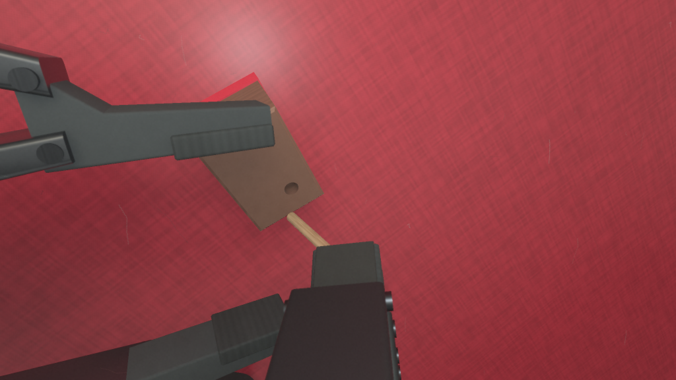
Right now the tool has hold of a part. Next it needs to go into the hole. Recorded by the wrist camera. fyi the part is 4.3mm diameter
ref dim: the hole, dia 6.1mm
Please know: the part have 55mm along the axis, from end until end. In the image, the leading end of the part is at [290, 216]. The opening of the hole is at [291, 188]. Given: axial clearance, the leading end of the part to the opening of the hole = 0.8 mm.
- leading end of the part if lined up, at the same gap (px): [292, 189]
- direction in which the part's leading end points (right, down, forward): [-0.56, -0.37, 0.74]
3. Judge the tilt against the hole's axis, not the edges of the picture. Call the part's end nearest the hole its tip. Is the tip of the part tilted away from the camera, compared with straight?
Yes
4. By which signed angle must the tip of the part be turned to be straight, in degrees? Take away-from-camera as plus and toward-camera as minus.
-4°
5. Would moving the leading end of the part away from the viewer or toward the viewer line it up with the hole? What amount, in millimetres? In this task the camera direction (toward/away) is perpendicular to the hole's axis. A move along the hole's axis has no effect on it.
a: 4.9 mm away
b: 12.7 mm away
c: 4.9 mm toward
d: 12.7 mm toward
d
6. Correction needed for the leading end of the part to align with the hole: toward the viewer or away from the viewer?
toward
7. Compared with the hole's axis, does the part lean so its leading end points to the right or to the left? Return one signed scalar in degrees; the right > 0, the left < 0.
-14
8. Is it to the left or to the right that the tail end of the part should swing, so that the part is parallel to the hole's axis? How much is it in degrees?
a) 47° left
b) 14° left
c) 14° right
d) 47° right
b
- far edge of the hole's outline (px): [293, 193]
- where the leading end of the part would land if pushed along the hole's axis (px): [290, 215]
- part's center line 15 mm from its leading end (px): [307, 232]
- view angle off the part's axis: 39°
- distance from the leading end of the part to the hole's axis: 13.8 mm
